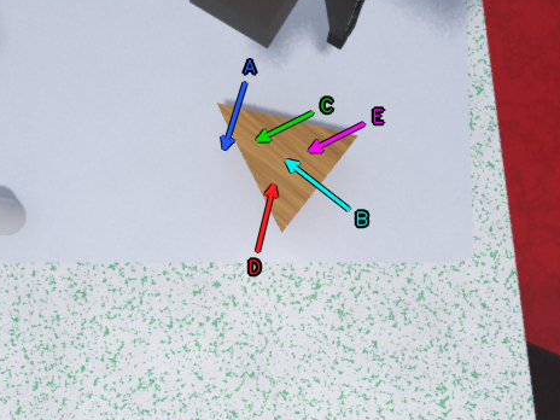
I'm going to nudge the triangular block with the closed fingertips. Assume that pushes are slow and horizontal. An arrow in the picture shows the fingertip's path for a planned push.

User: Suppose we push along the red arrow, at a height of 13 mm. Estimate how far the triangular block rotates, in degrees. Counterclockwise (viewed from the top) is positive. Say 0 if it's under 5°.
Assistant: 22
